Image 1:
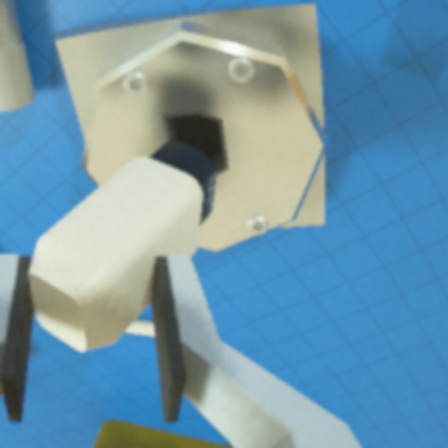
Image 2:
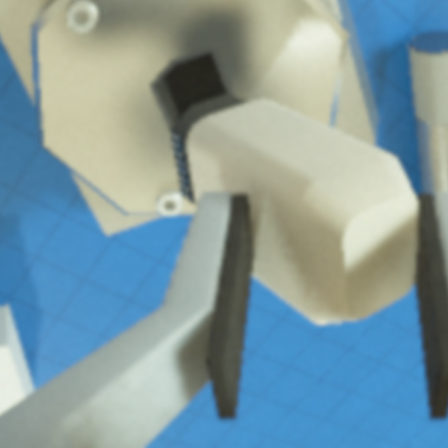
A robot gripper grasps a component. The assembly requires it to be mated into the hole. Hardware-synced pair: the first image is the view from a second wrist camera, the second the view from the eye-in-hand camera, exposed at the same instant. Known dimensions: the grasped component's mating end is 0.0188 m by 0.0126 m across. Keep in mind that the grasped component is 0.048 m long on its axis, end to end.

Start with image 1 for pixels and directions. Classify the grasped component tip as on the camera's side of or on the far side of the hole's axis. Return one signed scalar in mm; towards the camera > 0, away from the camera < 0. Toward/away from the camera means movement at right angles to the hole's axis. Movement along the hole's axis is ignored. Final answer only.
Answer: +0.8
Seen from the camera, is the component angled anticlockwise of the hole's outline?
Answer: No
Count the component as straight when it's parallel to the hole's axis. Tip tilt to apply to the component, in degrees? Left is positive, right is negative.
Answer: +28.1°
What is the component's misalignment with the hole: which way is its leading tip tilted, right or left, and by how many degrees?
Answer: Right, 28.1 degrees
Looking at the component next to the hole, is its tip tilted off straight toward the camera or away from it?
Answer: Its tip is tilted off toward the camera.
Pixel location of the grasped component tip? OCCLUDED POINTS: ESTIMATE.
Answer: (192, 180)
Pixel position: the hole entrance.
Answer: (197, 147)
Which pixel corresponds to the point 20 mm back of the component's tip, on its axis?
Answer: (143, 228)
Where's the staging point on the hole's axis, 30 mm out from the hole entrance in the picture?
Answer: (193, 212)
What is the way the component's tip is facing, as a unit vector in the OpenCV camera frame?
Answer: [0.62, -0.61, 0.49]
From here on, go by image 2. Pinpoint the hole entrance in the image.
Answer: (197, 102)
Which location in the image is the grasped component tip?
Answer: (205, 151)
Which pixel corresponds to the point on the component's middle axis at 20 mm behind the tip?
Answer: (266, 188)
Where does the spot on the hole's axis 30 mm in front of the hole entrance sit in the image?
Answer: (202, 184)
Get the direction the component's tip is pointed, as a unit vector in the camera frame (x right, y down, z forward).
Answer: [-0.62, -0.37, 0.69]
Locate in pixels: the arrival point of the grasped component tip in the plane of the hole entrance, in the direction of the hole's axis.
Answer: (201, 105)
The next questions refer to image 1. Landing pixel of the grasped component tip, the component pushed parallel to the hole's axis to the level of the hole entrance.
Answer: (194, 144)
